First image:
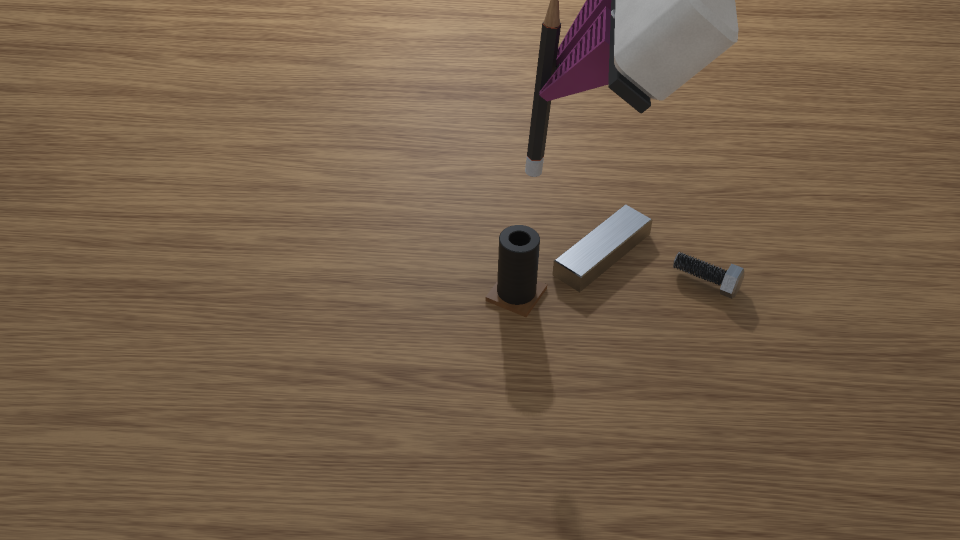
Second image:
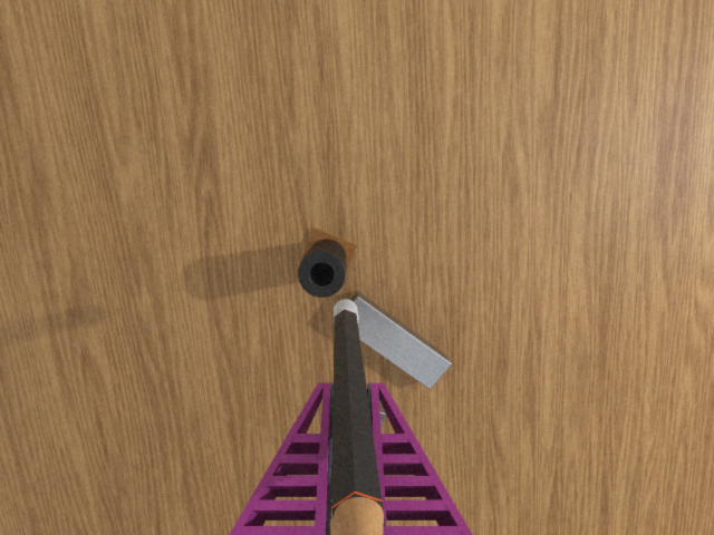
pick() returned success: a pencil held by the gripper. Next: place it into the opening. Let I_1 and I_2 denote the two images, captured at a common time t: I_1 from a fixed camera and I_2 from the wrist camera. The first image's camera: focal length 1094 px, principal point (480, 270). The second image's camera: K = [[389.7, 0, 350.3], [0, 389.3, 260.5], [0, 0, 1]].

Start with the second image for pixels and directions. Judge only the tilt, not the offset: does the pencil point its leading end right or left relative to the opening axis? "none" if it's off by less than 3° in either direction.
none

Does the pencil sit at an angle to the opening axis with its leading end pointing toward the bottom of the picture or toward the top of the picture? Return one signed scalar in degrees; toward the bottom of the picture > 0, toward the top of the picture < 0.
-3

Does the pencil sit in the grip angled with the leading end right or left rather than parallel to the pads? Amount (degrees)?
2° left

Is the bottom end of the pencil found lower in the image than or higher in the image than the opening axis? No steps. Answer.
lower
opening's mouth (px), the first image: (519, 238)
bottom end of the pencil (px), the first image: (533, 173)
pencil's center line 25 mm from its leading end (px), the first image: (538, 131)
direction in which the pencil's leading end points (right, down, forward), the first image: [-0.06, 0.73, 0.68]
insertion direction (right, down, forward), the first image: [-0.02, 0.71, 0.70]
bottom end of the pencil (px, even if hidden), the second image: (345, 309)
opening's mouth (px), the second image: (321, 274)
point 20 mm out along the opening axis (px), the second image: (317, 286)
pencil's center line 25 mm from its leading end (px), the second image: (347, 340)
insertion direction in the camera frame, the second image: [0.00, -0.19, 0.98]
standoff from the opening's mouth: 34 mm
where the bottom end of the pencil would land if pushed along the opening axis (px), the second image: (346, 284)
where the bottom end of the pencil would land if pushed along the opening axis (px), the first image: (529, 224)

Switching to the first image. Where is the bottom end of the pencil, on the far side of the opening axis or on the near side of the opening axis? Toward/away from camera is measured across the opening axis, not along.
far side

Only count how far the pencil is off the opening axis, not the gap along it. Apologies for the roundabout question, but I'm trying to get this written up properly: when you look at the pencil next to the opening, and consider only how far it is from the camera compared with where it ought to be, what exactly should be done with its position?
Move it closer to the camera
